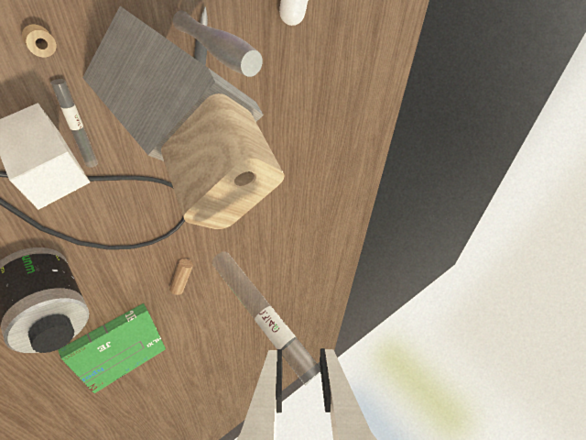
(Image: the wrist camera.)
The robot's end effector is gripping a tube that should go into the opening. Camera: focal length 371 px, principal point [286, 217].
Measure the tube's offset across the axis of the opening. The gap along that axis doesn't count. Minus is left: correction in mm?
25.7 mm
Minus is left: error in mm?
-25.7 mm
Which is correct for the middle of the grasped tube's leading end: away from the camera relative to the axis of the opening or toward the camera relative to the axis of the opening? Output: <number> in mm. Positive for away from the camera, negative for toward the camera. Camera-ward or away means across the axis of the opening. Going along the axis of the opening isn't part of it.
+17.8
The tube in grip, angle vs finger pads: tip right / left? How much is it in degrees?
Left, 39°
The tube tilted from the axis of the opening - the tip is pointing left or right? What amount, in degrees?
Left, 15°
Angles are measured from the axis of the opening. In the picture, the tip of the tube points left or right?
left
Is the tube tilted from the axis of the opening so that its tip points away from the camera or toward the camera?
Toward
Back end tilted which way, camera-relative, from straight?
Away from the camera.
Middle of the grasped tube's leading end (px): [219, 257]
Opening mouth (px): [245, 180]
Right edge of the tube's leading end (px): [226, 252]
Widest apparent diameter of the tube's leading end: 18 px
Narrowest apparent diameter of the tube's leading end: 7 px
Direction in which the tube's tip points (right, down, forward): [-0.63, -0.67, 0.38]
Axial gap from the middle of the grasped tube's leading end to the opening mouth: 24.0 mm
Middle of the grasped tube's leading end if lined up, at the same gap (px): [263, 219]
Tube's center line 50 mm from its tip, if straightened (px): [257, 357]
